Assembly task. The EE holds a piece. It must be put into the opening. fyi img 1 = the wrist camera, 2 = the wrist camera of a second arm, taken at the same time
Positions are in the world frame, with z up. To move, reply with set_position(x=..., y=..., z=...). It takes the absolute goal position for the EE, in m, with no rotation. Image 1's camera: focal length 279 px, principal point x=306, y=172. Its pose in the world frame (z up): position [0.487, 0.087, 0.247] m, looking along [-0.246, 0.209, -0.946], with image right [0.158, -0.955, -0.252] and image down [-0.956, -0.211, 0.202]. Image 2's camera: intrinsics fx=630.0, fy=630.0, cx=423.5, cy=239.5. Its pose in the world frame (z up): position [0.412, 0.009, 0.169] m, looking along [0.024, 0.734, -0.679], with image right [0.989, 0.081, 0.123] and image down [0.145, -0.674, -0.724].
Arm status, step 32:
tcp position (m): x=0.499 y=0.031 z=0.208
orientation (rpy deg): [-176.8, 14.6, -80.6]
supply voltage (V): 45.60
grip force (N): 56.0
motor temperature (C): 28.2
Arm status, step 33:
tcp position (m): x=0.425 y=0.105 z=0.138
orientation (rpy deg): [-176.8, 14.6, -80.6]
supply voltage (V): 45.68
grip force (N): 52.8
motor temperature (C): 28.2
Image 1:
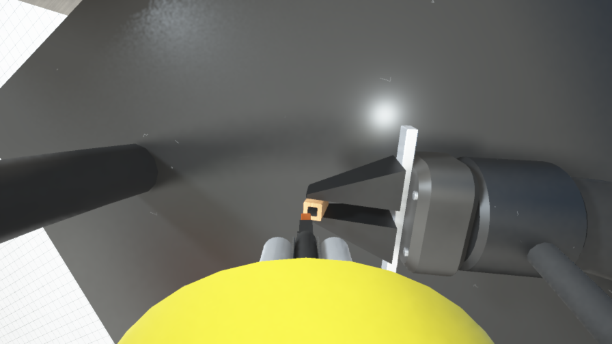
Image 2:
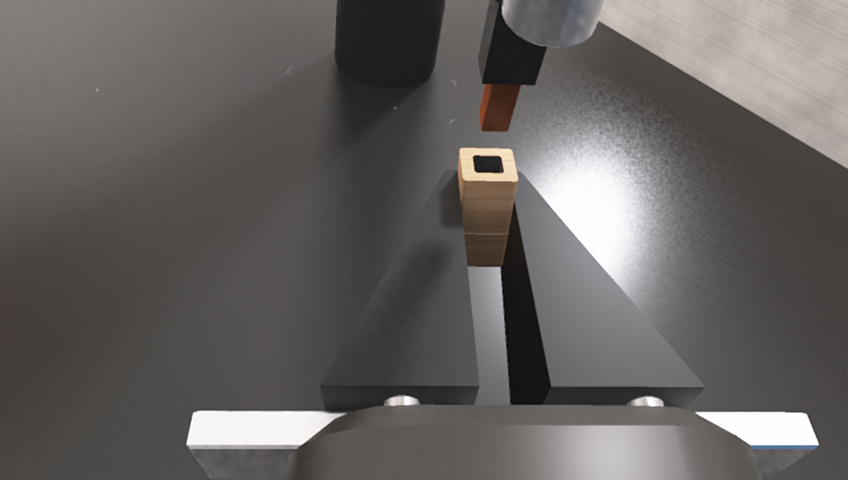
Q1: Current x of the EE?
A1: 0.425 m

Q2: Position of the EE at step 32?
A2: x=0.499 y=0.031 z=0.208

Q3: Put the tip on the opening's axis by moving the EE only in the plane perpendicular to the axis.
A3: set_position(x=0.425, y=0.103, z=0.138)

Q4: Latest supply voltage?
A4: 45.68 V
